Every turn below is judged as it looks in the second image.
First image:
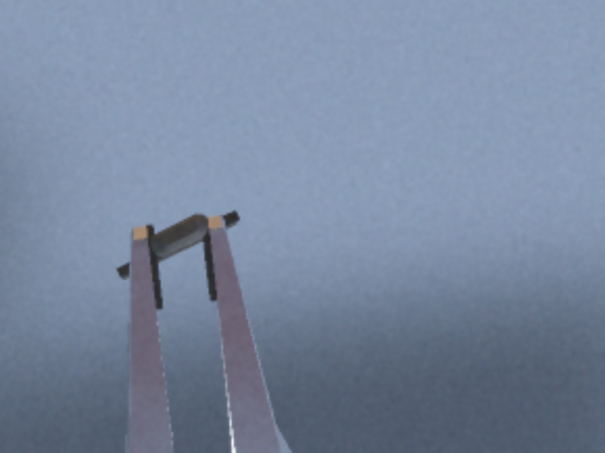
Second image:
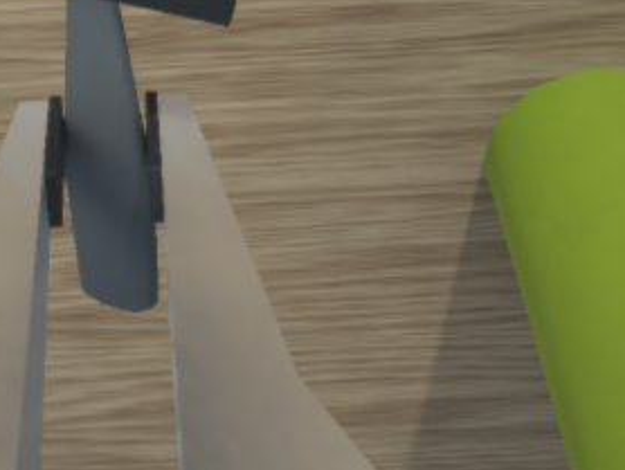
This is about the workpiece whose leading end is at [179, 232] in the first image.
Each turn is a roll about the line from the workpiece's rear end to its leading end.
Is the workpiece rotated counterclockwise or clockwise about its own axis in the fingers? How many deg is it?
clockwise, 18.5°
